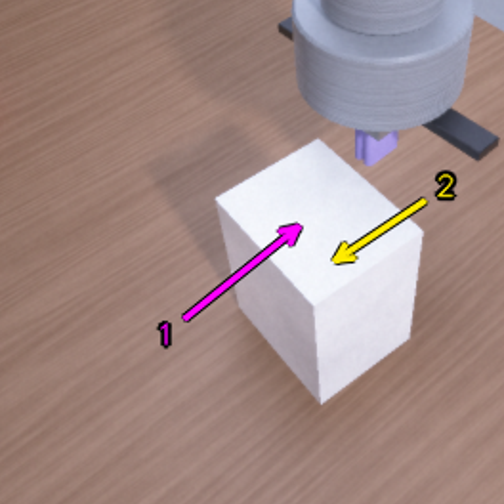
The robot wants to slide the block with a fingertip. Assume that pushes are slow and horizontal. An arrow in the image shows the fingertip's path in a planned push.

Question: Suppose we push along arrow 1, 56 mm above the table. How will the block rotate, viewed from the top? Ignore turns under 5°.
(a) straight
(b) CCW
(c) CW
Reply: c
